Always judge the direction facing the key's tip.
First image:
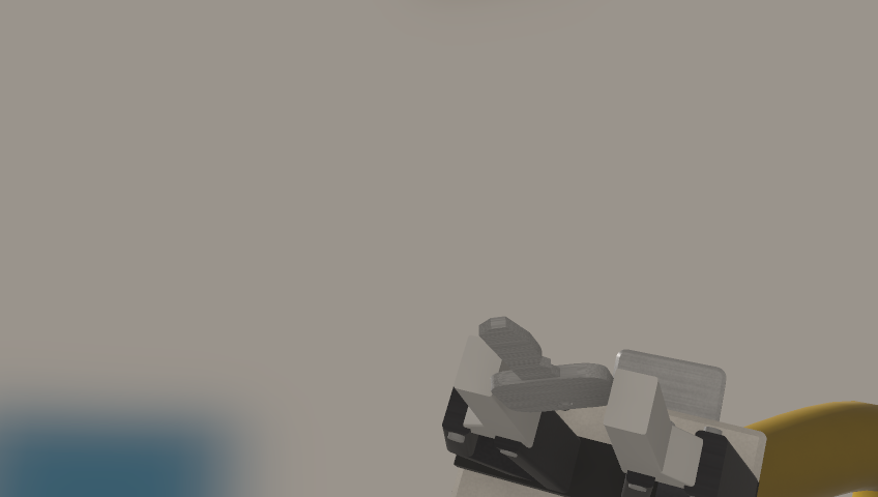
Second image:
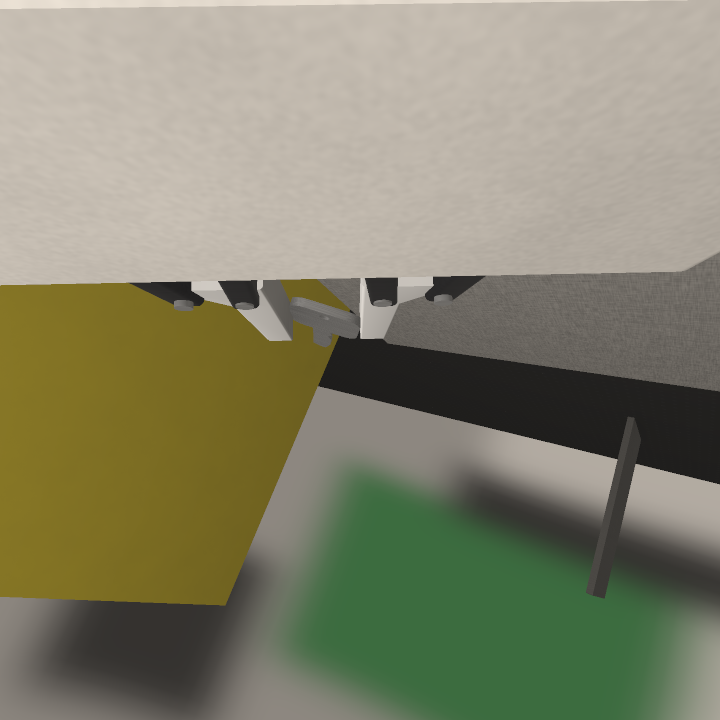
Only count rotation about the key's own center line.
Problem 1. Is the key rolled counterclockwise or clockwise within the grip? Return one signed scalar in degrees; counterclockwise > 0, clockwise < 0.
18
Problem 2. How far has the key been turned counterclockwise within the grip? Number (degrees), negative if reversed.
18
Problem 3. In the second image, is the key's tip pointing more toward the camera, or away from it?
away
